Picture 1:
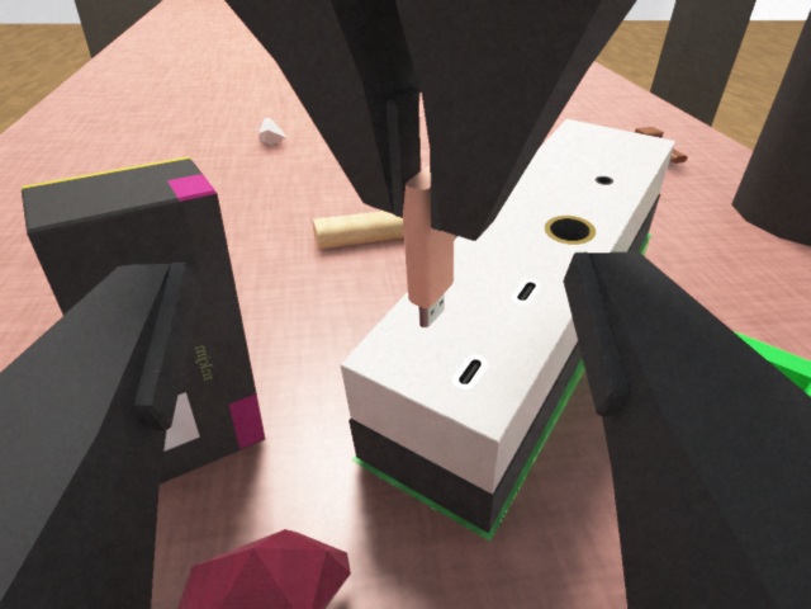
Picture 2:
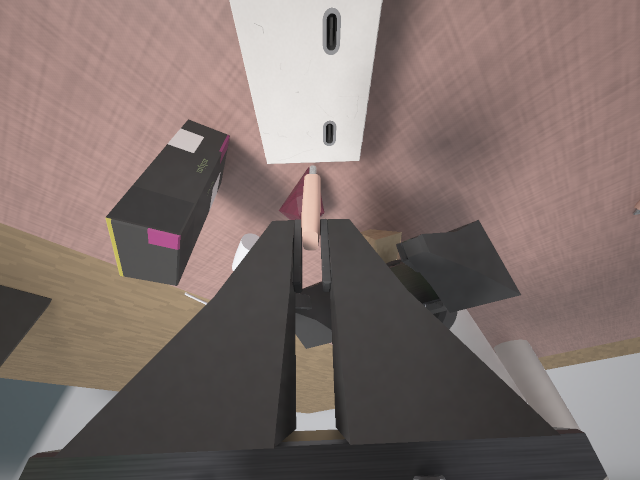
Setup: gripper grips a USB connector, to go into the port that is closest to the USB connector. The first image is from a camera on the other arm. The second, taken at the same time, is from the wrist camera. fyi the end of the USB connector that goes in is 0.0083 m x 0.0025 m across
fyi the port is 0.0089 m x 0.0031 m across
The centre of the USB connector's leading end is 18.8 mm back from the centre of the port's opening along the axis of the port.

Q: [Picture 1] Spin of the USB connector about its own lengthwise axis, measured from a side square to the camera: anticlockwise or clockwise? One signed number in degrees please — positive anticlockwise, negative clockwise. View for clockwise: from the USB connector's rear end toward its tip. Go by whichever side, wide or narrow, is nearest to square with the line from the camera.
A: -32.7

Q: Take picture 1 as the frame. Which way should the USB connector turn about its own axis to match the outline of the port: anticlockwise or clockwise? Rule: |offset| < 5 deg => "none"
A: none

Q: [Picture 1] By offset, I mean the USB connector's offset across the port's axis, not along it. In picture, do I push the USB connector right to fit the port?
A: Yes

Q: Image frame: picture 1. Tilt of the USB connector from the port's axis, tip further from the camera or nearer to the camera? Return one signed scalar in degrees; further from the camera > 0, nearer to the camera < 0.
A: -3.9

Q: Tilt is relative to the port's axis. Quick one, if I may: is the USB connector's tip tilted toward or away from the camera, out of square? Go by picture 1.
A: Toward
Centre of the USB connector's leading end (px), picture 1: (432,317)
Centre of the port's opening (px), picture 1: (470,371)
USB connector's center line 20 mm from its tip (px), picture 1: (429,238)
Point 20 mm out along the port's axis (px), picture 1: (473,311)
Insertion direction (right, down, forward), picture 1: [0.05, 0.73, 0.68]
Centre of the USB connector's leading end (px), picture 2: (313,174)
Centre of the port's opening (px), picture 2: (329,133)
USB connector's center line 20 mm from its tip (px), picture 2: (311,211)
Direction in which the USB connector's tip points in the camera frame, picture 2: [0.01, -0.79, 0.62]
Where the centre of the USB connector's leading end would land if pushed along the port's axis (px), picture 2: (312,145)
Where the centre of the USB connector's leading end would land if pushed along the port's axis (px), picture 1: (433,373)

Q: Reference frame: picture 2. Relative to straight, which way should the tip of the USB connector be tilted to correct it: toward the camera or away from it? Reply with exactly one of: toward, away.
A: toward

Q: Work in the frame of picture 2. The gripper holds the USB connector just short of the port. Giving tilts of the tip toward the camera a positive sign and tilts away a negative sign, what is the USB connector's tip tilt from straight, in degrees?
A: -3.2°

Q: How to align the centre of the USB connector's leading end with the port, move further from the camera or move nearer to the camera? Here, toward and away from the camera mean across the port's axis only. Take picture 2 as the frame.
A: Nearer

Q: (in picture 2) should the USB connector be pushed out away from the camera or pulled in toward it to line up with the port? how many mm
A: pulled in toward the camera, 4.6 mm
